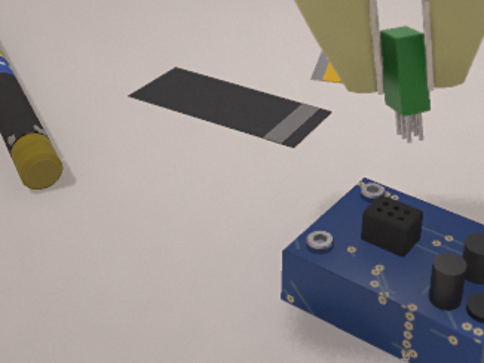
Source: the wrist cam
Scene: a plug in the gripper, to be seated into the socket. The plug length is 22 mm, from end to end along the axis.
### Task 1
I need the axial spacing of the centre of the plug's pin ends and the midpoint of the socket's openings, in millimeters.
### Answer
18.6 mm
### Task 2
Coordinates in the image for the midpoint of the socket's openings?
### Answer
(393,210)
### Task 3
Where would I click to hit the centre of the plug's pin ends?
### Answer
(410,136)
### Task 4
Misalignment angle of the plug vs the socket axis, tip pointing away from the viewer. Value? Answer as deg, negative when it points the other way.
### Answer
-9
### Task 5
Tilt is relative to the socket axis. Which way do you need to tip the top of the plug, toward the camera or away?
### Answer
toward
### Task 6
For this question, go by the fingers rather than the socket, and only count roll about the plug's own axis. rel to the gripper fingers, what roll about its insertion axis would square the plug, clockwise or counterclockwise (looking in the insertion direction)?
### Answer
clockwise
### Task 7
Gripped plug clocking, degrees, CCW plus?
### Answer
+23°
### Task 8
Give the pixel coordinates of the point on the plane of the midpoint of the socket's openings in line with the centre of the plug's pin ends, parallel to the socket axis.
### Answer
(402,214)
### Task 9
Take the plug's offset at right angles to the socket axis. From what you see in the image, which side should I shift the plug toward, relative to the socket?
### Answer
The left
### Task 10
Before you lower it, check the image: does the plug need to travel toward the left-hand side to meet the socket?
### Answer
Yes
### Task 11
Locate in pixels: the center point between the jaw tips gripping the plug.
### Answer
(405,79)
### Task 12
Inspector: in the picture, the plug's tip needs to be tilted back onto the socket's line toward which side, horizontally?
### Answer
Left
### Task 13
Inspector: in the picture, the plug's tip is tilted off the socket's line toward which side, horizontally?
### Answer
Right
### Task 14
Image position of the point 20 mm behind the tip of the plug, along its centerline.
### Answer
(402,39)
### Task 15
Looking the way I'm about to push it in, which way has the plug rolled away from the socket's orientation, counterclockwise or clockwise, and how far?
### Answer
Clockwise, 38°.
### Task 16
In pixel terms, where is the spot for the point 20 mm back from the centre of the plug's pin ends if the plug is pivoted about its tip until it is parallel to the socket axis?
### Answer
(419,45)
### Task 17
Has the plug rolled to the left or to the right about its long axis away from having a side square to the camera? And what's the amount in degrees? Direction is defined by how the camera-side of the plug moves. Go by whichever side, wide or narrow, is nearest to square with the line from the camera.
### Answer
right, 22 degrees
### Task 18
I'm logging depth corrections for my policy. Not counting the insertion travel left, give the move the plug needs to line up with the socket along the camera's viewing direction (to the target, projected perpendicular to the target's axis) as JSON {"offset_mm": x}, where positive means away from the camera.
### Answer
{"offset_mm": 0.9}
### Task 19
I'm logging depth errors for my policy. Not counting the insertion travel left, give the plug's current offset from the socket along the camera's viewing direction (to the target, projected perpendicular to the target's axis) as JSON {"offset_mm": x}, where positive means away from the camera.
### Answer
{"offset_mm": -0.9}
